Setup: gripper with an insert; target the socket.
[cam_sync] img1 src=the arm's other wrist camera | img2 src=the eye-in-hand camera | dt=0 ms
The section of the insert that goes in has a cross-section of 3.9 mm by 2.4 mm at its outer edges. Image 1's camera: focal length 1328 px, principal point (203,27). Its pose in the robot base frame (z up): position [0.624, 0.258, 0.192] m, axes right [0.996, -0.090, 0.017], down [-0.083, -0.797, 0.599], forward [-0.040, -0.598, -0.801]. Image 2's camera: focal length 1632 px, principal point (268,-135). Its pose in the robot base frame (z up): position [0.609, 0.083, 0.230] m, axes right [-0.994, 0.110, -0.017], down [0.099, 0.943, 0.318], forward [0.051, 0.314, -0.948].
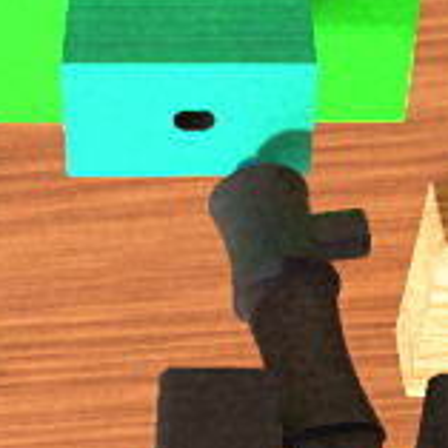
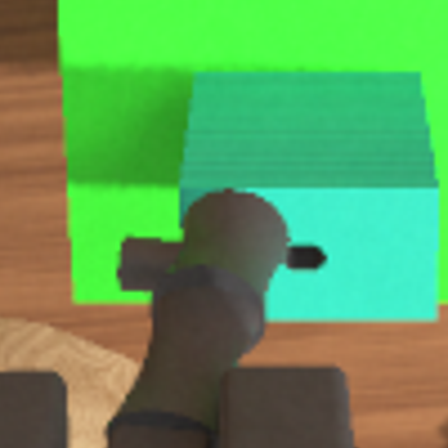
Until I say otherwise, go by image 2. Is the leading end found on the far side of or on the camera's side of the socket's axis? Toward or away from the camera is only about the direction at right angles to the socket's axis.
Camera's side
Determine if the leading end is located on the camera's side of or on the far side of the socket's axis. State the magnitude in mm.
Camera's side, 5.8 mm
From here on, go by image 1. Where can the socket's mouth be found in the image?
(194,120)
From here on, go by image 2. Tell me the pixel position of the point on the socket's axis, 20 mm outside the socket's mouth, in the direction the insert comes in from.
(304,383)
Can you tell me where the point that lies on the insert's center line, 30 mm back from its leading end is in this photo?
(176,401)
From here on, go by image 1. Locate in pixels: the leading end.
(248,165)
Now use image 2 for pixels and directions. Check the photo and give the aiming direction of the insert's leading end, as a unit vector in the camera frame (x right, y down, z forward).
[0.17, -0.33, 0.93]
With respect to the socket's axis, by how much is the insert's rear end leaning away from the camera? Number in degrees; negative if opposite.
1
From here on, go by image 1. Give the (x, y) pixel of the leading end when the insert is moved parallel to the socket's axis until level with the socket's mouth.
(248,163)
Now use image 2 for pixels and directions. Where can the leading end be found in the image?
(245,206)
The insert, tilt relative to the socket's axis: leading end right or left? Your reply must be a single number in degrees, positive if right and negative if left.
9
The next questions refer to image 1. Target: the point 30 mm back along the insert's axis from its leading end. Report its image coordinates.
(318,397)
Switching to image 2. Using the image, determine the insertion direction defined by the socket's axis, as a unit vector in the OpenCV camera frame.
[0.02, -0.32, 0.95]
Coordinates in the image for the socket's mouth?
(303,257)
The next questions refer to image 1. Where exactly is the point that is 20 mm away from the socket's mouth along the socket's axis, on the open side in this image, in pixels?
(197,267)
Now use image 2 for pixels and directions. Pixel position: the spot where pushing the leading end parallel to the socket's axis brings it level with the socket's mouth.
(245,204)
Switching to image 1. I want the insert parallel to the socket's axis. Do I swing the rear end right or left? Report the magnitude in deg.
Left, 9 degrees
